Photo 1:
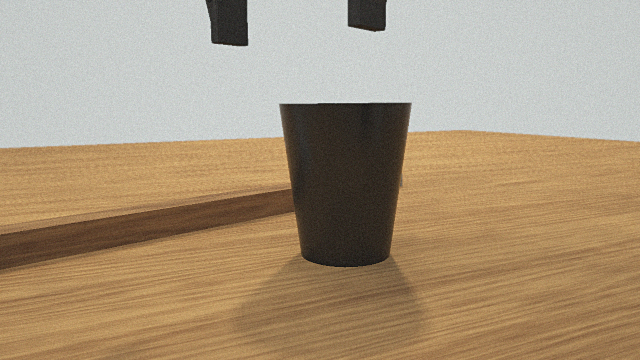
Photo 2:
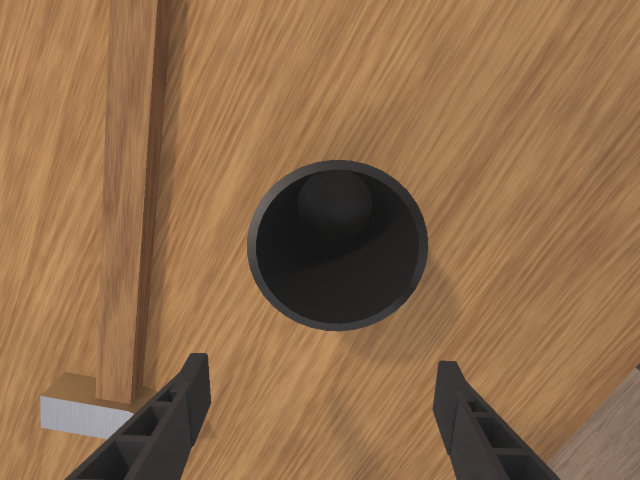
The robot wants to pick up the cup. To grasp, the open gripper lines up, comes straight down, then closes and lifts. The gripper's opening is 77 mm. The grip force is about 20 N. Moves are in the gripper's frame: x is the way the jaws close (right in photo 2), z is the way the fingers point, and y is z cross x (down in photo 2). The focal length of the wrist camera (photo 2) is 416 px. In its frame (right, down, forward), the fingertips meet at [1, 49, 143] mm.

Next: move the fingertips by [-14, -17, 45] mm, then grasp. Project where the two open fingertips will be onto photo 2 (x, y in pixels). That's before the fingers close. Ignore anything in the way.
[204, 280] and [381, 285]

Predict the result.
A finger hits the cup on the way in.

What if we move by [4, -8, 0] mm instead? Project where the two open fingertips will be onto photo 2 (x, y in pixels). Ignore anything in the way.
[219, 359] and [448, 366]

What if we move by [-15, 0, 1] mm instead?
[168, 375] and [390, 382]

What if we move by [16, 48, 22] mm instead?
[268, 442] and [448, 448]
